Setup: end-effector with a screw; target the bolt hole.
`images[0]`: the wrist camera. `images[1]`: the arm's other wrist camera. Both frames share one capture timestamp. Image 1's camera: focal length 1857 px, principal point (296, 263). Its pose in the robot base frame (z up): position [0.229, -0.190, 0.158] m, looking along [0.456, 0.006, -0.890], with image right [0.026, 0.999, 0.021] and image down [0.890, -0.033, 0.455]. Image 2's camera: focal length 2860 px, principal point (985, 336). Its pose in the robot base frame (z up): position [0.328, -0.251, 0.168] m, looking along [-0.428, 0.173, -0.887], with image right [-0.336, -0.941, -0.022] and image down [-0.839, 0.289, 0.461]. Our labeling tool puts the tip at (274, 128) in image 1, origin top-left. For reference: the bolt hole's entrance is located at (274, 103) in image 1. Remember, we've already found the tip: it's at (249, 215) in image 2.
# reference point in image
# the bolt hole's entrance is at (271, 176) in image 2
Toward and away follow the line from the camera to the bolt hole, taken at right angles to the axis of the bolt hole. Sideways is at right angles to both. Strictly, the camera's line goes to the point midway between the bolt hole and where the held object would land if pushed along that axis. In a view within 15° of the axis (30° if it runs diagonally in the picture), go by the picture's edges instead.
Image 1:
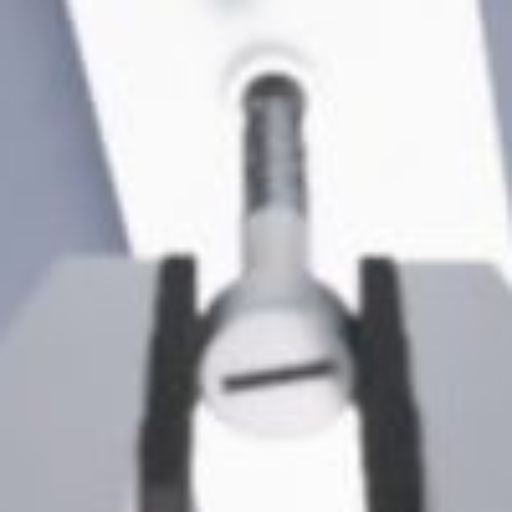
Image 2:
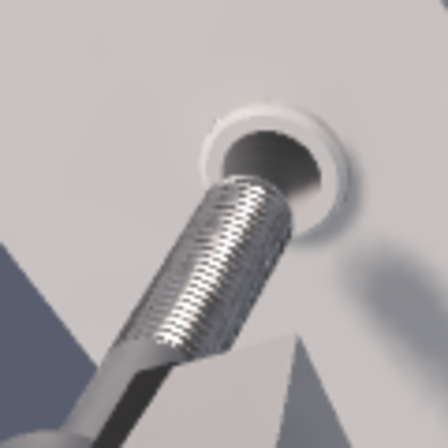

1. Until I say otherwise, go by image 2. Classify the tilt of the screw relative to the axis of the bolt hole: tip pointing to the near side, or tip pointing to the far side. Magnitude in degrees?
0°
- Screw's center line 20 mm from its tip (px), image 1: (276, 248)
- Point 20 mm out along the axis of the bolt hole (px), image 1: (276, 215)
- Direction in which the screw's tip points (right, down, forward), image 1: [-0.02, -0.46, 0.89]
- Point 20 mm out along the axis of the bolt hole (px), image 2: (171, 346)
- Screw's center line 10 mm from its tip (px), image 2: (199, 300)
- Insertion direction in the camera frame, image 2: [0.02, -0.46, 0.89]
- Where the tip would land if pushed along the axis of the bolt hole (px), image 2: (272, 176)
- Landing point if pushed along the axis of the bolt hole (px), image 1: (274, 102)
